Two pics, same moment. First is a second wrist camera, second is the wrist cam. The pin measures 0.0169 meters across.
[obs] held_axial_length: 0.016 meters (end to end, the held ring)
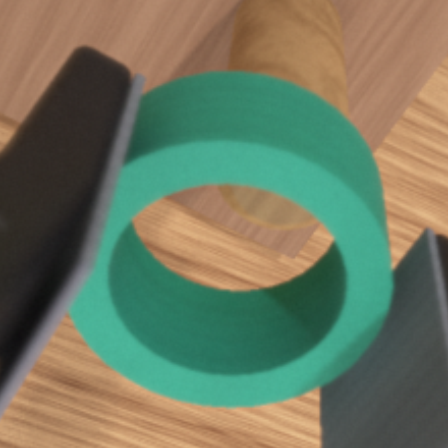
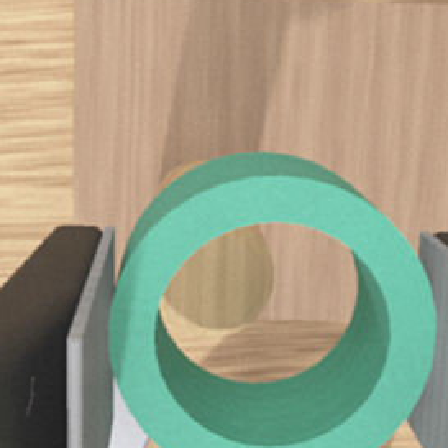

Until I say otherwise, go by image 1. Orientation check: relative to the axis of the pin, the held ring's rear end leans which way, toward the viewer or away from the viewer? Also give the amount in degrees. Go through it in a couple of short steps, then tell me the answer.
If it were straight, the held ring would be seen about 32° from end-on
It's seen about 32° from end-on
Its rear end leans 32 - 32 = 0°
Final answer: 0 degrees

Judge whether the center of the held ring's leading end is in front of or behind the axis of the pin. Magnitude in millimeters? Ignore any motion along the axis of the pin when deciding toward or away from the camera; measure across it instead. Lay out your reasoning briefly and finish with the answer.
Image 1: leading end at (236, 204), pin at (284, 180)
Image 2: leading end at (257, 288), pin at (211, 281)
Let g be the gap along the axis, d the offset away from image 1's camera, and s the offset to the right in image 1
s ≈ -5.3 mm
In image 1 it looks 2.9 mm out along the axis: 0.51 g + 0.86 d + 0.03 s = 2.9
In image 2 it looks 1.6 mm out along the axis: 0.31 g - 0.9 d + 0.29 s = 1.6
Solving: g = 7.5 mm, d = -0.9 mm
Final answer: in front, 0.9 mm

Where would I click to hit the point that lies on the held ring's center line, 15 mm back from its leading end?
(229, 281)

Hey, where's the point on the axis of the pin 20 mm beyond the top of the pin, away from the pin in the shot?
(281, 277)

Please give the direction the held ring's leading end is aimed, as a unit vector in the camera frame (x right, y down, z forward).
[-0.08, -0.56, 0.83]

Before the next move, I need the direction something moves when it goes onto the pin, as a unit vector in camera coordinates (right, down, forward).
[-0.08, -0.56, 0.83]

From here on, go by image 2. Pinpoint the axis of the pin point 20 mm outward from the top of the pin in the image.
(219, 340)

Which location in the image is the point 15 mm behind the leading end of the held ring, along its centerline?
(271, 335)

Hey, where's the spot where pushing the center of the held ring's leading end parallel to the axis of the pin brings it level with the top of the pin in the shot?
(251, 270)

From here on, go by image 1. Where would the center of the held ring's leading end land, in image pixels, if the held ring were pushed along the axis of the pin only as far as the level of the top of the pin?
(239, 171)

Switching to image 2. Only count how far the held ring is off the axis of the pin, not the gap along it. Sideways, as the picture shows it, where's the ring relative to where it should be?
Too far right

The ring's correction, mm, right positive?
-5.4 mm
